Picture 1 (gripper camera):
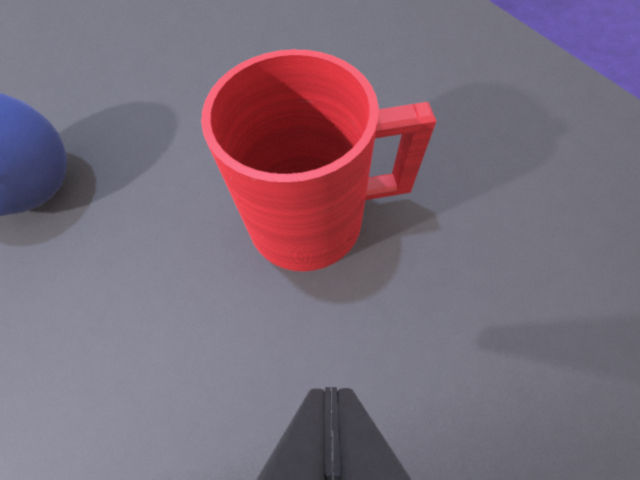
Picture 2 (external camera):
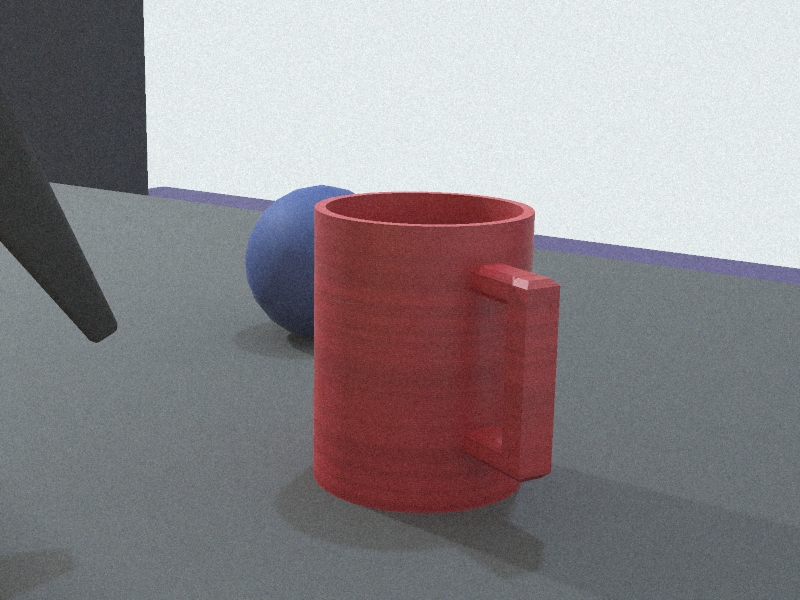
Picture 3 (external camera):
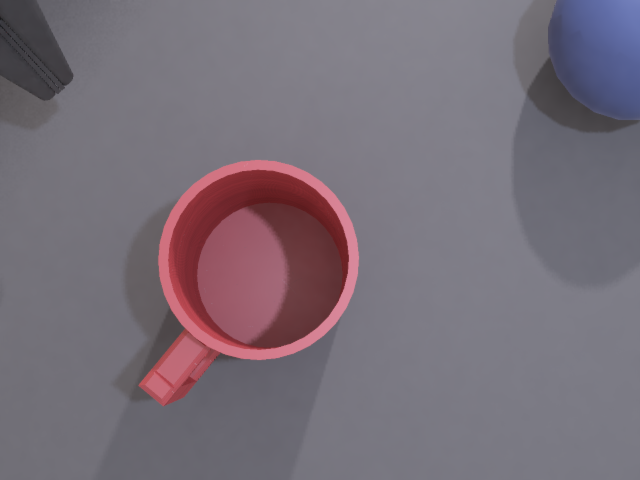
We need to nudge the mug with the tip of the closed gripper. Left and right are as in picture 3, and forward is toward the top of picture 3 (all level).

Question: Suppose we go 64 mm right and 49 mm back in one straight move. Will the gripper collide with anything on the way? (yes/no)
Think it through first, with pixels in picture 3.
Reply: Path of the gripper's tip: (57, 85) to (218, 210)
Height above the table: 62 mm to 62 mm
After 69 mm, a finger hits the mug at (202, 194).
Answer: yes
